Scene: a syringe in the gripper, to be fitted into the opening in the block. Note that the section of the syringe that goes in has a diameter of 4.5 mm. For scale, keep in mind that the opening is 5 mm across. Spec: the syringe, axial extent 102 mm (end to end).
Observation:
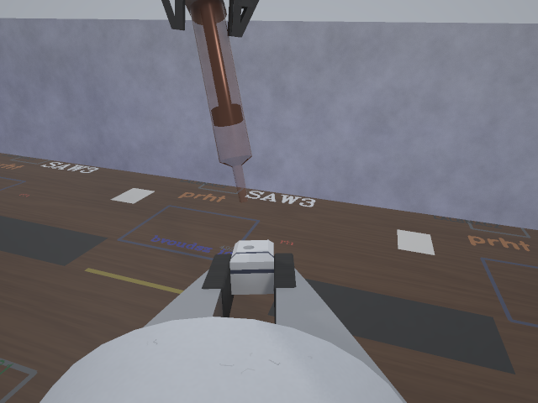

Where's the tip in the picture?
(244, 202)
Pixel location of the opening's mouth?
(248, 247)
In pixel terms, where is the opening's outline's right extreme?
(254, 247)
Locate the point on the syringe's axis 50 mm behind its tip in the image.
(222, 88)
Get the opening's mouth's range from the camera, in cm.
15.9 cm
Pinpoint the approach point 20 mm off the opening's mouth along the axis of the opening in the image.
(246, 203)
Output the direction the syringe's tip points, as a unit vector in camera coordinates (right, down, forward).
[0.19, 0.98, -0.01]
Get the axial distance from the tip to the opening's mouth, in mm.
20.6 mm
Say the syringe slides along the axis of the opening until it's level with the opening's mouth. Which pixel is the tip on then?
(246, 247)
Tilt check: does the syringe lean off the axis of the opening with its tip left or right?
Right
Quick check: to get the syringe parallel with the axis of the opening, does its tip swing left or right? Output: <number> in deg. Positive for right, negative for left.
-8
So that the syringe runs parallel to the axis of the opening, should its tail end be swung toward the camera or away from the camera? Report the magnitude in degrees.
Toward, 14°
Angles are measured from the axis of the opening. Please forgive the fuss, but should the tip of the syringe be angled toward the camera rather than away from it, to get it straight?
No
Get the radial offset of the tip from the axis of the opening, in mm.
1.2 mm
